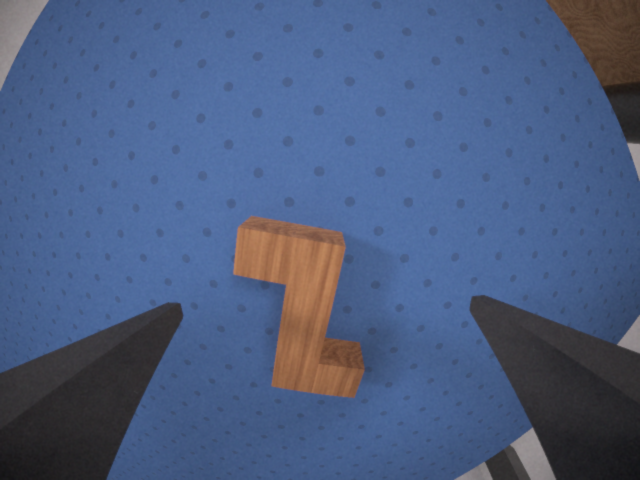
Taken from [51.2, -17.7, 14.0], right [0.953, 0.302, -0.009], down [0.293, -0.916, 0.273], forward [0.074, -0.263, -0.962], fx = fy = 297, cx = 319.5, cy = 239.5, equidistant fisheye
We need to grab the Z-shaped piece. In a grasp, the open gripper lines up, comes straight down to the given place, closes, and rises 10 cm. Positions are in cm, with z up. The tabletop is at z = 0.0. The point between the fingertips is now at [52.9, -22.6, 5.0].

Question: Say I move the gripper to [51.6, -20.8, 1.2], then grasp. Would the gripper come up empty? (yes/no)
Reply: yes

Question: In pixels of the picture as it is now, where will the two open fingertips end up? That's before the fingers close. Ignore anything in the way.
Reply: [197, 229] and [428, 223]

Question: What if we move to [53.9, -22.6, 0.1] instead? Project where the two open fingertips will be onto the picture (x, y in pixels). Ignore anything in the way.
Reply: [239, 270] and [444, 264]

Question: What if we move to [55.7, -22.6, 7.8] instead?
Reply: [232, 385] and [558, 353]

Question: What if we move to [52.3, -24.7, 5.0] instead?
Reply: [165, 345] and [432, 345]
